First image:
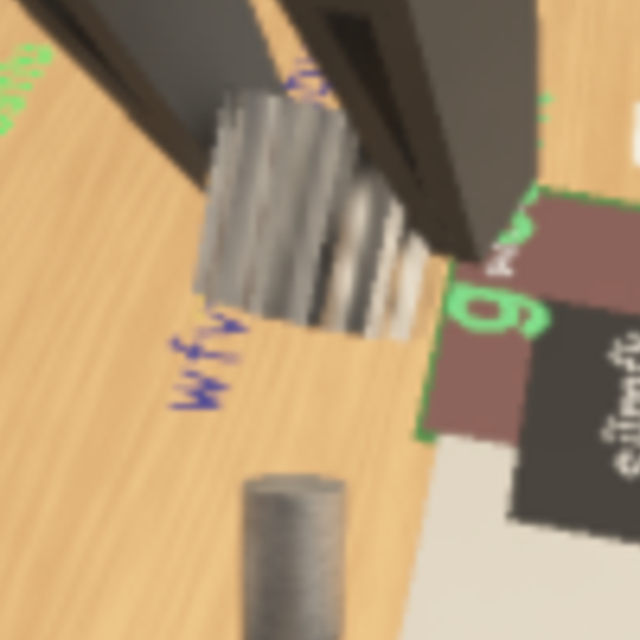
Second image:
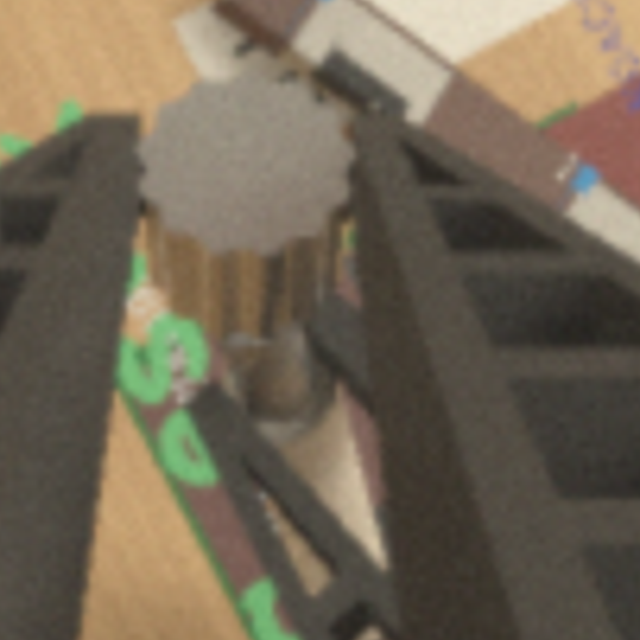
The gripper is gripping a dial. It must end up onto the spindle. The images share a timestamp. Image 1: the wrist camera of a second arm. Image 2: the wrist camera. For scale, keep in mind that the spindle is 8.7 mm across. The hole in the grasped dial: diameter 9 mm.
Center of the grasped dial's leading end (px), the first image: (309, 313)
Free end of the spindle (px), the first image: (294, 483)
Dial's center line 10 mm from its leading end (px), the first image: (335, 177)
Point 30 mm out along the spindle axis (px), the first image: (302, 79)
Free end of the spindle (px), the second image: (248, 305)
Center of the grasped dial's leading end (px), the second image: (244, 251)
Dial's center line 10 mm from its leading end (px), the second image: (245, 191)
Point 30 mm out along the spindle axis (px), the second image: (196, 159)
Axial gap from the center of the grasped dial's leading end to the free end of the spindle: 13 mm
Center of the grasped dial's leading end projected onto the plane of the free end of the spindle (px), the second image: (264, 309)
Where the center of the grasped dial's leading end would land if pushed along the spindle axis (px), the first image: (305, 487)

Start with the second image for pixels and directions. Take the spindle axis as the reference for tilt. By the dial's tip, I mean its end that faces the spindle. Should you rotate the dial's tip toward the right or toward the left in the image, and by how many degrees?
Toward the right, 10°

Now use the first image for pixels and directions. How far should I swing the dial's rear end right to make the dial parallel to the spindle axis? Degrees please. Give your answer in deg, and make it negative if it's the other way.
-10
